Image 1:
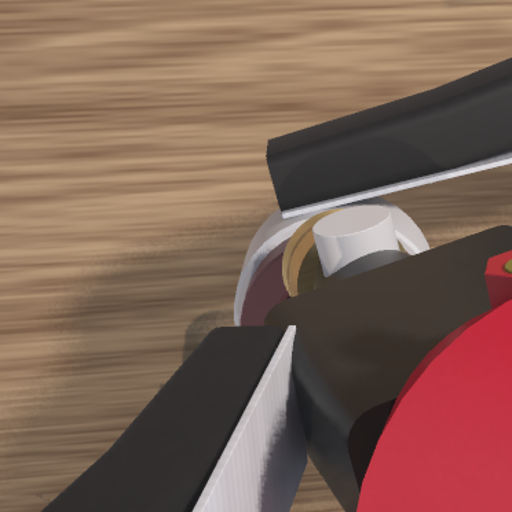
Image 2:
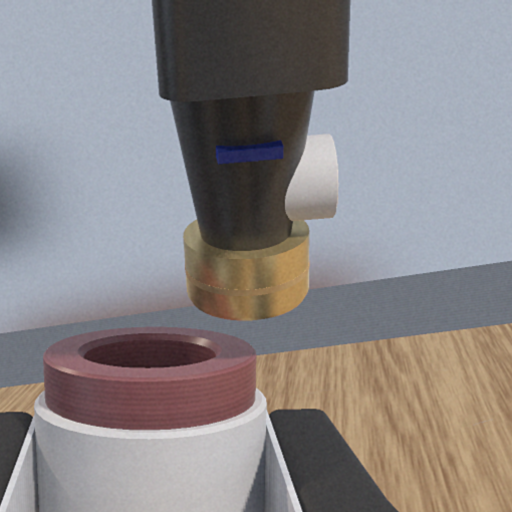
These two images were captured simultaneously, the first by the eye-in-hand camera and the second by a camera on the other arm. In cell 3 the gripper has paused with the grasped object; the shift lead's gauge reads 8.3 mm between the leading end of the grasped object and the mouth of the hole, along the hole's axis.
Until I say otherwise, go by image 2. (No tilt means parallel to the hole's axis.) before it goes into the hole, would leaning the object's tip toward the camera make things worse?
no
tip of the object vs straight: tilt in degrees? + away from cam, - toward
+17.4°
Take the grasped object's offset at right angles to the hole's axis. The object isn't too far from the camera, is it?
No, it isn't.
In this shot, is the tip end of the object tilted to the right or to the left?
It's tilted to the right.
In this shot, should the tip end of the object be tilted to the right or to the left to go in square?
It should be tilted to the left.
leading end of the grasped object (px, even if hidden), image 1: (336, 262)
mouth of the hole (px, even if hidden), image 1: (338, 329)
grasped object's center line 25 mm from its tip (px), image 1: (396, 319)
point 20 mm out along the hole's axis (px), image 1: (337, 382)
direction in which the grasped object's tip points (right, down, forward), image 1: [-0.42, -0.28, 0.86]
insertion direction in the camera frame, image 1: [-0.13, -0.30, 0.95]
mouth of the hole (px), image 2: (149, 349)
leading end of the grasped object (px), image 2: (247, 292)
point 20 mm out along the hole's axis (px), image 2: (147, 202)
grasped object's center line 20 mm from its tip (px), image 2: (243, 144)
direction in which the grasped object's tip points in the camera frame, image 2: [0.08, 0.85, 0.53]
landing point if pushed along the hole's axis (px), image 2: (246, 353)
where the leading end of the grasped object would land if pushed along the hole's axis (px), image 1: (336, 245)
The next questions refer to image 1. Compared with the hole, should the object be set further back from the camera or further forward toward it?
Further back
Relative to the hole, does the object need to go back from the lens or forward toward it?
Back from the lens, 13.3 mm.
